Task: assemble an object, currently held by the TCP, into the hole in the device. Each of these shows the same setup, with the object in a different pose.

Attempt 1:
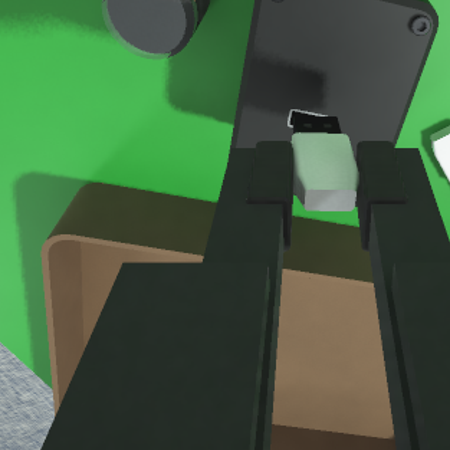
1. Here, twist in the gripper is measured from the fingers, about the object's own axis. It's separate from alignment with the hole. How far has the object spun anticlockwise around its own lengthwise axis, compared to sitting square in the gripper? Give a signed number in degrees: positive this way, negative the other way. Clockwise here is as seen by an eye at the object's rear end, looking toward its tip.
-5
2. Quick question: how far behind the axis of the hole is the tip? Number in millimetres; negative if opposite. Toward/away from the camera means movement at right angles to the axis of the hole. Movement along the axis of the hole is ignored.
-5.0
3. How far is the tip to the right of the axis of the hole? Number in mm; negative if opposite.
1.1
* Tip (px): (314, 122)
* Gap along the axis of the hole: 10.6 mm

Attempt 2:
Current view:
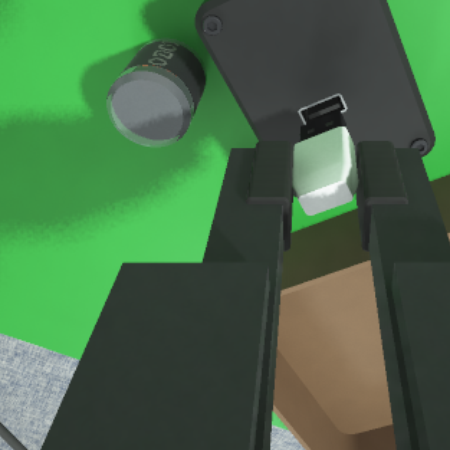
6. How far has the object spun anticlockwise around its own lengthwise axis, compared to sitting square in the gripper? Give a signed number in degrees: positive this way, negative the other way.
24
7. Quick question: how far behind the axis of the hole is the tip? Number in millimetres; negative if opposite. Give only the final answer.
-0.1
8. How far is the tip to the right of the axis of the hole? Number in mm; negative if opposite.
0.0
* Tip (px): (323, 124)
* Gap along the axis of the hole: 9.5 mm

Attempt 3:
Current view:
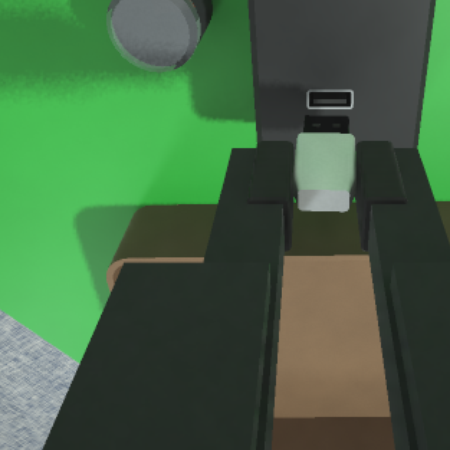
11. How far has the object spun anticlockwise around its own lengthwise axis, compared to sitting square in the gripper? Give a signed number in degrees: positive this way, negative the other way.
0
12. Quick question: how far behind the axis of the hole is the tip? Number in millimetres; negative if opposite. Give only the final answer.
1.8
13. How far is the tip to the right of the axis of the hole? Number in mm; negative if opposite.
-1.3
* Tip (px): (326, 122)
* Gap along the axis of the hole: 11.0 mm

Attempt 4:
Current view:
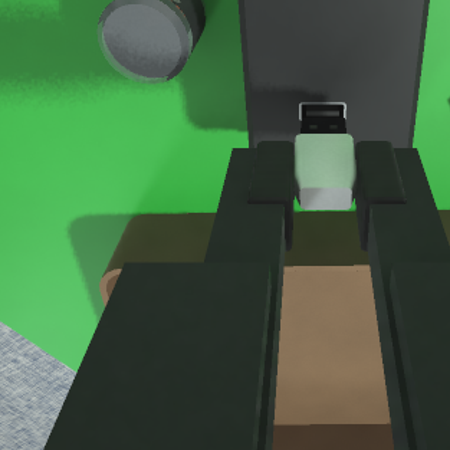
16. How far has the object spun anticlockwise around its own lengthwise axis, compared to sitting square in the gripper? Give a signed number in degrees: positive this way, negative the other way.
0
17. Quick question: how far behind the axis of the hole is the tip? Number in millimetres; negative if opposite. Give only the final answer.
0.0
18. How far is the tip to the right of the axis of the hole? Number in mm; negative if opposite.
0.0
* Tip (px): (323, 124)
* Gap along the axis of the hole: 8.1 mm

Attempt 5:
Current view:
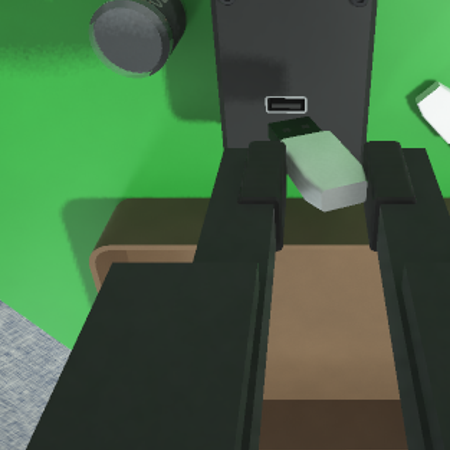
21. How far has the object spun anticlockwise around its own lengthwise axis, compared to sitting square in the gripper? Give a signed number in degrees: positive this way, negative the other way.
0
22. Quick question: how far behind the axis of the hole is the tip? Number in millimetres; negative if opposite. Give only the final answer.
-7.8
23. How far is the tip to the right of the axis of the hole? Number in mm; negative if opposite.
1.3
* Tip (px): (288, 126)
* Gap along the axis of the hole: 30.7 mm

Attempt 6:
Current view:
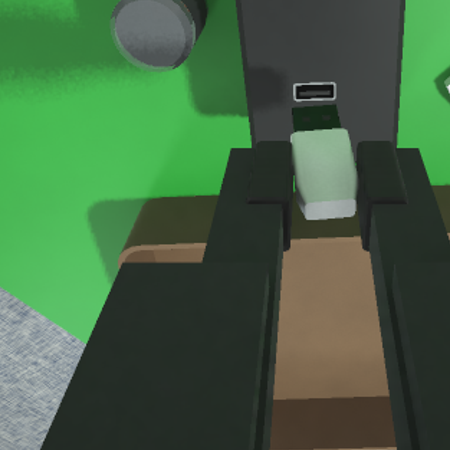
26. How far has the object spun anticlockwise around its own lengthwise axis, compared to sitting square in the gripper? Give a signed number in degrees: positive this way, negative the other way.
1
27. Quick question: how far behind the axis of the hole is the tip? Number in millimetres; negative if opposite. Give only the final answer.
-5.7
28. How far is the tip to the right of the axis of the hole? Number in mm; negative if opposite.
-0.2
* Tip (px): (314, 112)
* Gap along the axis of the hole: 27.0 mm

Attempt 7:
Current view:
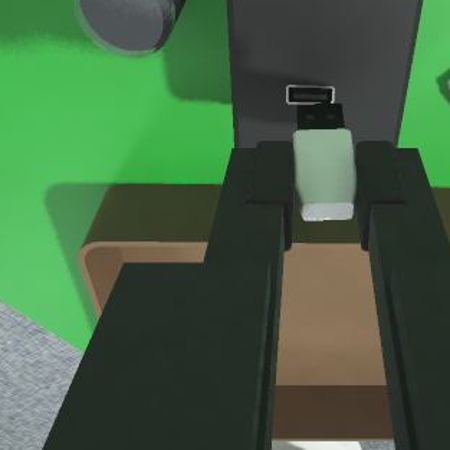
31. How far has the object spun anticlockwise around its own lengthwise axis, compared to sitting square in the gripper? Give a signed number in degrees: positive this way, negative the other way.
0
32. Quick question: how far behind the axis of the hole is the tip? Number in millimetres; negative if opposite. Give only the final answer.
0.2
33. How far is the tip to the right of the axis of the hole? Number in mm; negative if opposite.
2.3
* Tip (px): (319, 109)
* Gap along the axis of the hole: 7.7 mm

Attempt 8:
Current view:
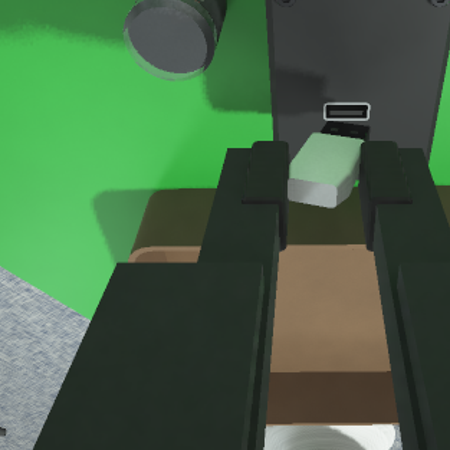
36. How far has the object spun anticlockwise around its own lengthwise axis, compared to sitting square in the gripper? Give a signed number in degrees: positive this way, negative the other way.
-2
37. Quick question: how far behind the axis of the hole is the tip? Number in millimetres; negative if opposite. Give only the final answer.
-1.7
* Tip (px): (348, 130)
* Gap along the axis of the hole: 11.9 mm
